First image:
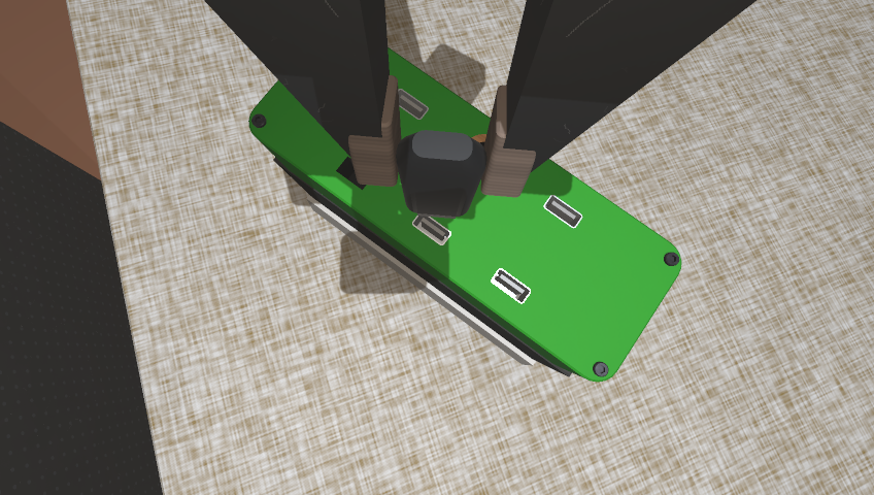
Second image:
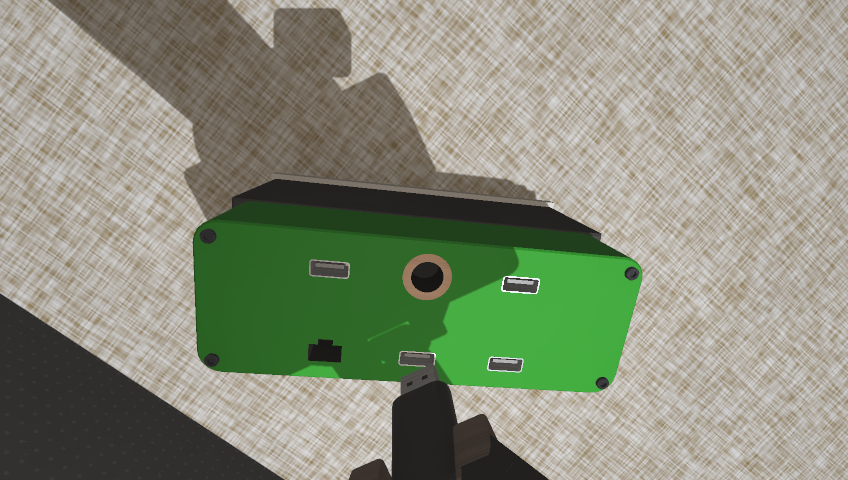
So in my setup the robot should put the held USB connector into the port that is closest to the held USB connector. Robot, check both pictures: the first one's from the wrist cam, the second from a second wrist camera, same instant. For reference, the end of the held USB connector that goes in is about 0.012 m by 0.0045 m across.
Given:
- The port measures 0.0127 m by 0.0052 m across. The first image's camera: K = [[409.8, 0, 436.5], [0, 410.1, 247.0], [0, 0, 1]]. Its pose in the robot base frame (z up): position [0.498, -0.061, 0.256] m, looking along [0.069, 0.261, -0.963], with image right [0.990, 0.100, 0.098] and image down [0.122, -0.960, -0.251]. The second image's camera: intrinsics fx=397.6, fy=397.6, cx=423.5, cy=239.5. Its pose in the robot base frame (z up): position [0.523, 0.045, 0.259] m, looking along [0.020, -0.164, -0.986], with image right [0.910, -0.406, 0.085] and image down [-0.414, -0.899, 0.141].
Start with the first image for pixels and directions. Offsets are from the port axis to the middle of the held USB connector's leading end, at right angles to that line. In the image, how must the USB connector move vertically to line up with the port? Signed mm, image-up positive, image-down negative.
-2.9 mm
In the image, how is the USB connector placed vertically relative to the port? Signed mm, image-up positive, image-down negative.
+2.9 mm
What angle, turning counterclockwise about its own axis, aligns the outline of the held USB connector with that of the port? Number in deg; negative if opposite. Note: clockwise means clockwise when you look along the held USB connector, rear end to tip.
-31.5
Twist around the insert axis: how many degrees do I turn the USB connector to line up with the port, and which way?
31.5°, clockwise
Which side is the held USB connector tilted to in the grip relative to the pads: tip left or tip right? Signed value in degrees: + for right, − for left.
0.0
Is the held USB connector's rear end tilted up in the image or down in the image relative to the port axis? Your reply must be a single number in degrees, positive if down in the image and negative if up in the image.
0.0
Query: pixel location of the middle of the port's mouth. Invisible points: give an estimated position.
(431, 228)
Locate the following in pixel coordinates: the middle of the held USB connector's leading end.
(436, 210)
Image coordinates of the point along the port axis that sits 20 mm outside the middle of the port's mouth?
(432, 215)
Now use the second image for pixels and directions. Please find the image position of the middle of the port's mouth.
(417, 359)
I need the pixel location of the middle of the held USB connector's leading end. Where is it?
(419, 375)
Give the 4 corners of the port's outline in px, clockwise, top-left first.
(400, 351), (434, 353), (433, 366), (399, 364)
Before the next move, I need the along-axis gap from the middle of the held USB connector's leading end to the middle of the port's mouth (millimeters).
14.8 mm
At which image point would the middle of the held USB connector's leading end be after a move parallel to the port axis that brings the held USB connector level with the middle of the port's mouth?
(416, 351)
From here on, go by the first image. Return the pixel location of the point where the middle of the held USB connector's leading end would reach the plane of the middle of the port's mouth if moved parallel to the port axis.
(436, 220)
